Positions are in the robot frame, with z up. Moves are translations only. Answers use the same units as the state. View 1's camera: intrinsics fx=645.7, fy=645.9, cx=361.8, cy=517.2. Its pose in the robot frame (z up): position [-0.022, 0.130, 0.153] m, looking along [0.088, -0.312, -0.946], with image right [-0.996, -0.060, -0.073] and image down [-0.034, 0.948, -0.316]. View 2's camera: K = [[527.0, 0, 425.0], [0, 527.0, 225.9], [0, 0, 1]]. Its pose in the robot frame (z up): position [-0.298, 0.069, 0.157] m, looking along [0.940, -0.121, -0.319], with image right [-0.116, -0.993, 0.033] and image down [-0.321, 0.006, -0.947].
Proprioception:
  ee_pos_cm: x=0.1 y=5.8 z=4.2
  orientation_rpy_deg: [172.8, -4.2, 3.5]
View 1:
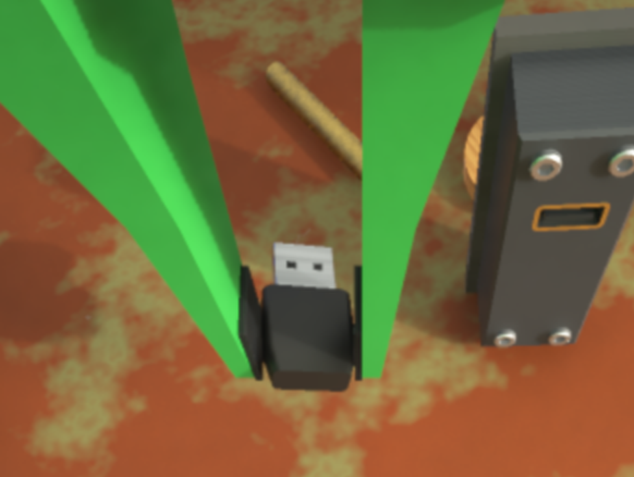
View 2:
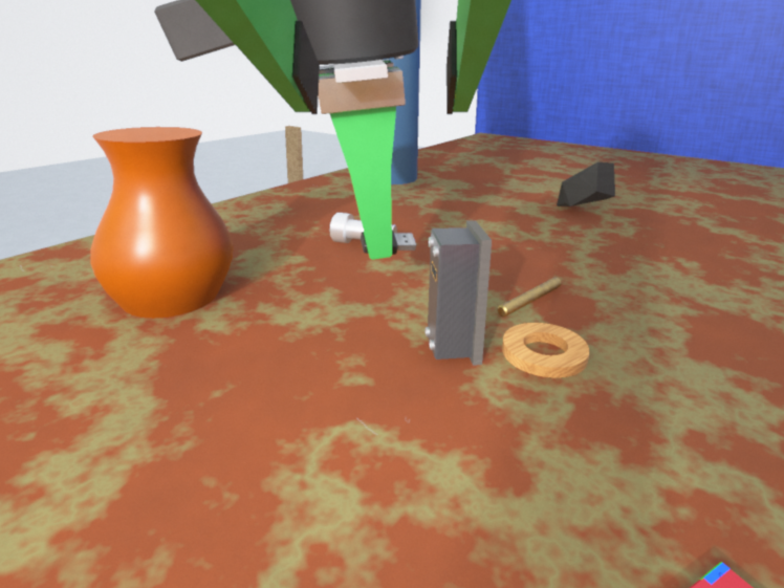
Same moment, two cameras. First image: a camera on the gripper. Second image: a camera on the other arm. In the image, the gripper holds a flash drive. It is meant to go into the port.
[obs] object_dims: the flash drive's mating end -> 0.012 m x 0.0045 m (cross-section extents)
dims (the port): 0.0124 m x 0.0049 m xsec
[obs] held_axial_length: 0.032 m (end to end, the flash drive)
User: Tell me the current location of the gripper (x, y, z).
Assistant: x=0.1 y=5.8 z=4.2

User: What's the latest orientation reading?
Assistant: [172.8, -4.2, 3.5]
